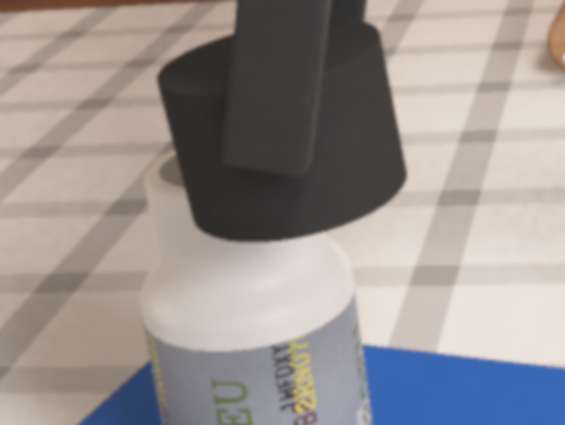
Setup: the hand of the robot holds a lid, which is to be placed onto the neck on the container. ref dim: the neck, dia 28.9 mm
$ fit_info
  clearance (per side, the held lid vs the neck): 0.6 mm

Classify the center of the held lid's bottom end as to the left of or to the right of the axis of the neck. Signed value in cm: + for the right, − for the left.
1.08
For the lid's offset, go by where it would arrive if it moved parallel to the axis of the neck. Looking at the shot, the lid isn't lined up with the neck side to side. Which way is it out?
Right
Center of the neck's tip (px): x=228, y=162
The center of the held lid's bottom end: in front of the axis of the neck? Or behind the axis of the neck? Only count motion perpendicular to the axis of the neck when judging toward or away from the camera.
In front
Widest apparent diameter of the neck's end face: 162 px
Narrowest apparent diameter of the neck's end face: 55 px
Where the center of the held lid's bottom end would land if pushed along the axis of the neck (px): x=302, y=208
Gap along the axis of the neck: 0.25 cm
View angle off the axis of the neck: 70°
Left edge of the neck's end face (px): x=147, y=173
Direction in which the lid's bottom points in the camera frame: [0.17, 0.92, 0.36]
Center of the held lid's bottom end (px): x=300, y=194
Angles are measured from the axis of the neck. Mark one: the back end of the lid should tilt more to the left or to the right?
right
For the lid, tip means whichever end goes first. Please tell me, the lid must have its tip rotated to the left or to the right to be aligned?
To the left.
